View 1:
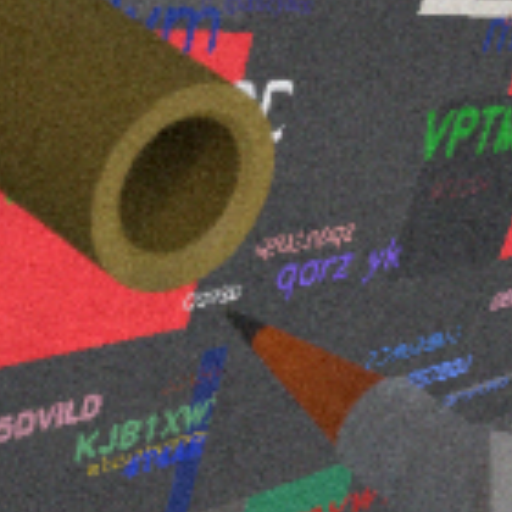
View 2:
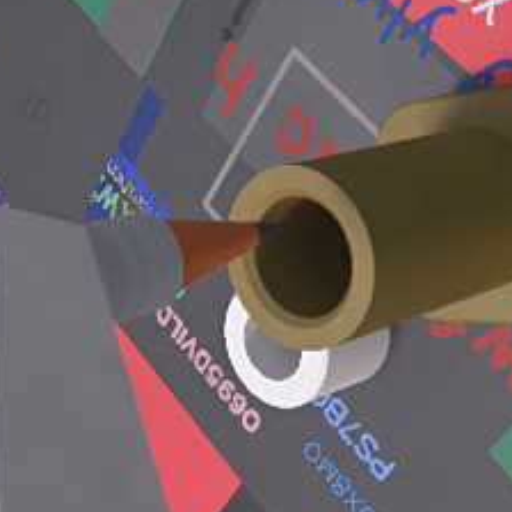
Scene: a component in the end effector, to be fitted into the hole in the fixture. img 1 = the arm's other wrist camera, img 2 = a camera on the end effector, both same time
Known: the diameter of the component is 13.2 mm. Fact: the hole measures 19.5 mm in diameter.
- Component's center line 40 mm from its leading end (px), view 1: (456, 483)
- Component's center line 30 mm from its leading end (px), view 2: (127, 266)
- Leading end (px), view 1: (229, 313)

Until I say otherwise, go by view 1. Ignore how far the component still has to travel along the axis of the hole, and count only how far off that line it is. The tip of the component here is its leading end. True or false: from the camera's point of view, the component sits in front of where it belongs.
False

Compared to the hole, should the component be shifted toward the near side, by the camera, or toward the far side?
Toward the near side, 5.1 mm.
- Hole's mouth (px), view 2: (295, 259)
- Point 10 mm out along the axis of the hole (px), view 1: (240, 229)
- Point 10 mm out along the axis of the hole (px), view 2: (252, 271)

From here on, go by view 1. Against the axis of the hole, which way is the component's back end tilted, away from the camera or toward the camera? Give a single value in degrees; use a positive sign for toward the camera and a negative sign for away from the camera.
0
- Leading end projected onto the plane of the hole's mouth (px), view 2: (333, 213)
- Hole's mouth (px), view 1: (188, 192)
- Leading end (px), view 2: (279, 227)
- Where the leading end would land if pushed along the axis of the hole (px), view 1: (166, 266)
